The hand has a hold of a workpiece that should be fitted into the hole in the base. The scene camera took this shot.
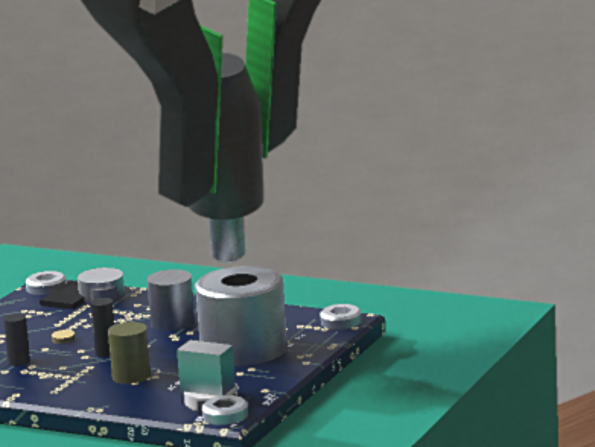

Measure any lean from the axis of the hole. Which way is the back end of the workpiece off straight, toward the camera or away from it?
Toward the camera, by 14°.
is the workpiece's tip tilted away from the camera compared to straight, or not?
yes
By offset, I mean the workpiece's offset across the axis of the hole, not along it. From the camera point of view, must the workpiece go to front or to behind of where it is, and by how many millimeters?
To front, 4.1 mm
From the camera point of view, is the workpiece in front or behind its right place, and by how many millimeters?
Behind, 4.1 mm
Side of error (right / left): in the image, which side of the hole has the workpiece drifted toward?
Left
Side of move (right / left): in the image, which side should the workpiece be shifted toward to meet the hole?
Right
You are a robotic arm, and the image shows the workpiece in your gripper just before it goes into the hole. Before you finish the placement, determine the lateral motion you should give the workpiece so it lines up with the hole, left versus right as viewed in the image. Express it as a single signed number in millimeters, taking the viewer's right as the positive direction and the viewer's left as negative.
+1.5 mm
